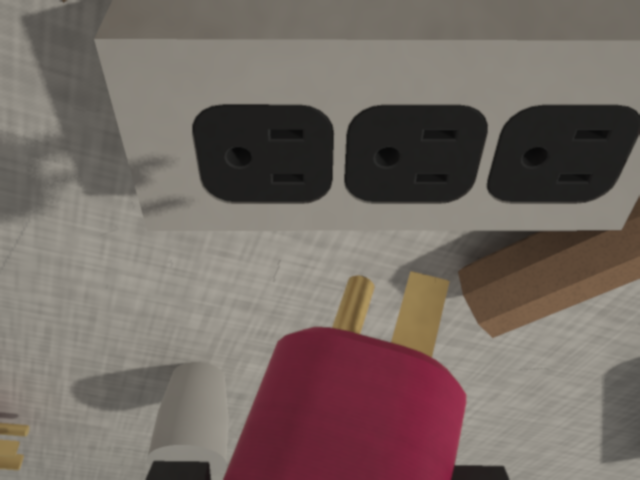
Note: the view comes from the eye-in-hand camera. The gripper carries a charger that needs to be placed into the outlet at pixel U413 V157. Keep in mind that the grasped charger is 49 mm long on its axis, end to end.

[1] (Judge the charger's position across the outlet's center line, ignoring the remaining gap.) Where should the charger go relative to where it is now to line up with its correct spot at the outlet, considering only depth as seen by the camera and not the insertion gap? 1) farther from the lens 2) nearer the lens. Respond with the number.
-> 1
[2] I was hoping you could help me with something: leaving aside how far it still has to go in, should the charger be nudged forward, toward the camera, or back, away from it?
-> back
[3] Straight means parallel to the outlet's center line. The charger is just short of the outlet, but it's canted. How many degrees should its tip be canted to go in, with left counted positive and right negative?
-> +19.4°
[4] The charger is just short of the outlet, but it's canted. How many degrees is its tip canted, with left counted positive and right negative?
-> -19.4°
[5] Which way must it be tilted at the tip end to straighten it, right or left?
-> left
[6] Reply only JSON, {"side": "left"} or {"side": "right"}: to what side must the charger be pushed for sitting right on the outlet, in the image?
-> {"side": "right"}
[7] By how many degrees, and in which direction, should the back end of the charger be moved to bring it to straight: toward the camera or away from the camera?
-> 3.4°, toward the camera
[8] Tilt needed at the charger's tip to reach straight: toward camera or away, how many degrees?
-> Away, 3.4°
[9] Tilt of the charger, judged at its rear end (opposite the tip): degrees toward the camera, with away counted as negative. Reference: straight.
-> -3.4°
